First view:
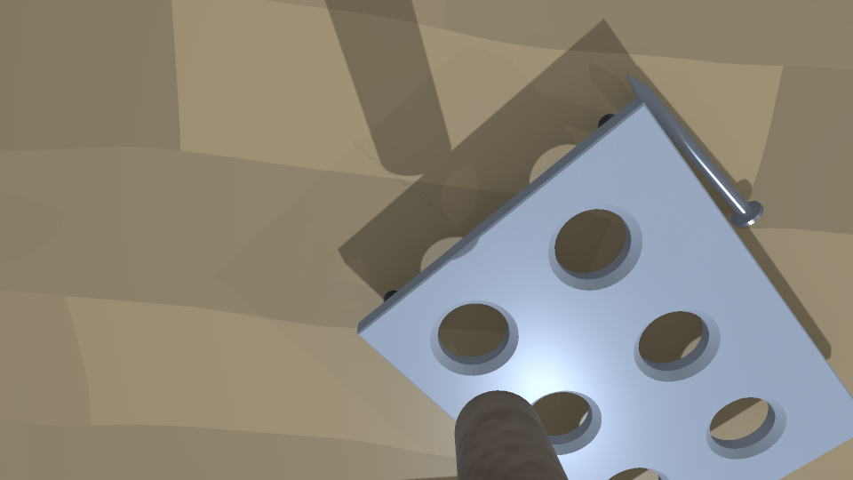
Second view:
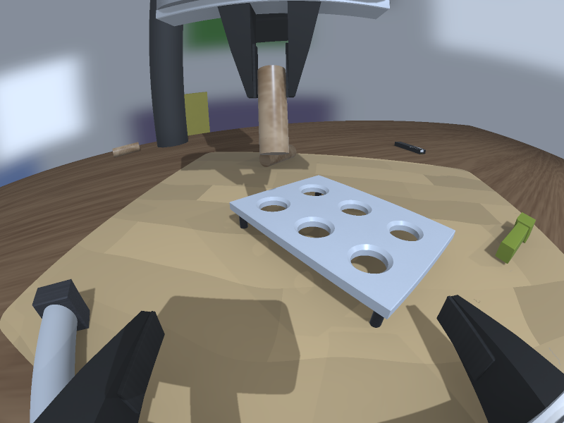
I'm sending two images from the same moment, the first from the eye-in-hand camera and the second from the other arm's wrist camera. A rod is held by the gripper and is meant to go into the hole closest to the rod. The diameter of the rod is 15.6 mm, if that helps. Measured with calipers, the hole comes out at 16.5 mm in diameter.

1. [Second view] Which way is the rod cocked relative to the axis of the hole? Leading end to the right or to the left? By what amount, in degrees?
right, 1°
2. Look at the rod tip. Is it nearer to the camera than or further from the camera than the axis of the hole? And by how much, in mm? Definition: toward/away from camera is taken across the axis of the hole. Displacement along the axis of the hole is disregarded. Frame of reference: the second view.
nearer, 0.6 mm
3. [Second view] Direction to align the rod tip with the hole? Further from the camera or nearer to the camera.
further
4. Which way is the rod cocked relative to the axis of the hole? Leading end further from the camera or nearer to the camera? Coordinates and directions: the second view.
nearer
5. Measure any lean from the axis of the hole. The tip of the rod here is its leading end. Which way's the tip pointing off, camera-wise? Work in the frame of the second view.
Toward the camera.
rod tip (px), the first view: (498, 433)
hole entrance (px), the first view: (474, 339)
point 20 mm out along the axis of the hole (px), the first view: (484, 396)
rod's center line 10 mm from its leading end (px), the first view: (504, 457)
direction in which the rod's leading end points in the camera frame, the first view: [0.01, -0.08, 1.00]
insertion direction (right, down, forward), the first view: [-0.04, -0.41, 0.91]
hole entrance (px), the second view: (273, 203)
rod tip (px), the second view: (274, 153)
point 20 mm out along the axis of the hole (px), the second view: (272, 170)
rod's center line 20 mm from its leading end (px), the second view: (273, 117)
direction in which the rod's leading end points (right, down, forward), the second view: [0.04, 0.99, 0.13]
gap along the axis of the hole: 29.6 mm
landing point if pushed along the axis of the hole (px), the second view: (275, 204)
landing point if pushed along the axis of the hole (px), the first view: (480, 341)
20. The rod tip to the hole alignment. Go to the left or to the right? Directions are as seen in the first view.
left
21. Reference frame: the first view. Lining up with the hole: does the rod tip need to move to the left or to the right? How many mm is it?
left, 1.2 mm
